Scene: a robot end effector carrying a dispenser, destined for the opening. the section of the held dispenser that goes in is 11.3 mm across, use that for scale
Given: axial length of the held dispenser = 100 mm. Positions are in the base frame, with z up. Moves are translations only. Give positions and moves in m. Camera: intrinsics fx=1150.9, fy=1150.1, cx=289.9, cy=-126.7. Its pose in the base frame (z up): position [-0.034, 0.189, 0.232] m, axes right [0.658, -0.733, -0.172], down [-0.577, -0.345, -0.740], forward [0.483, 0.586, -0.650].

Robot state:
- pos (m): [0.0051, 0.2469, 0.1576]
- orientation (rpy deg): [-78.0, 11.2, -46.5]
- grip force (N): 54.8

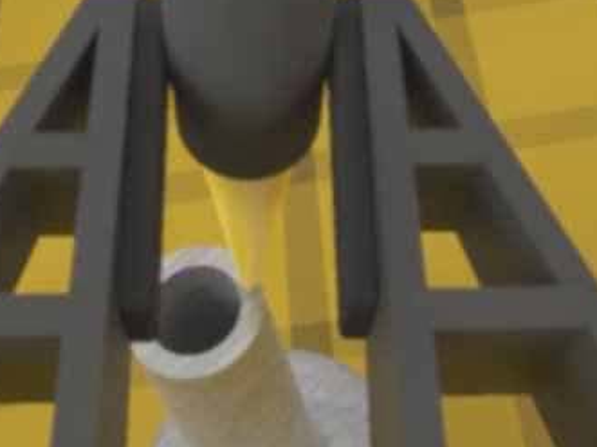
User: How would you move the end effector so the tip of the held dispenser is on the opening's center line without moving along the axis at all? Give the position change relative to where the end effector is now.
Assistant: [-0.0071, 0.0032, 0.0000]
